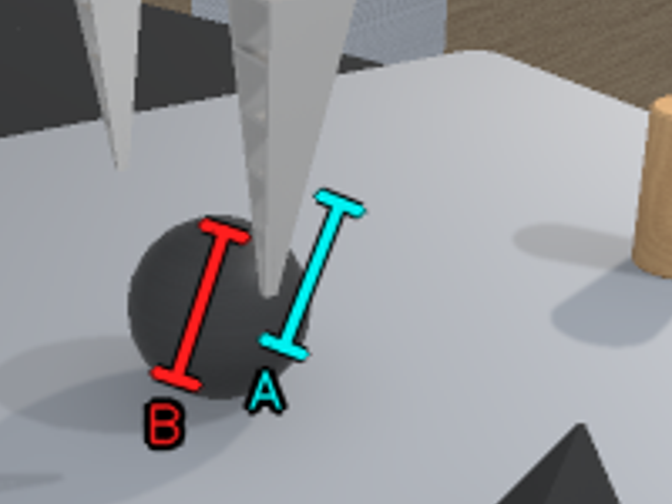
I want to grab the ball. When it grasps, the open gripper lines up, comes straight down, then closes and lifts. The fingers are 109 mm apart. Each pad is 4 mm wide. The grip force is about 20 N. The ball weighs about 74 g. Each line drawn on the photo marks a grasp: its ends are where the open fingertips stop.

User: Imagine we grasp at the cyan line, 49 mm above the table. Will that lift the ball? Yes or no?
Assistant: No
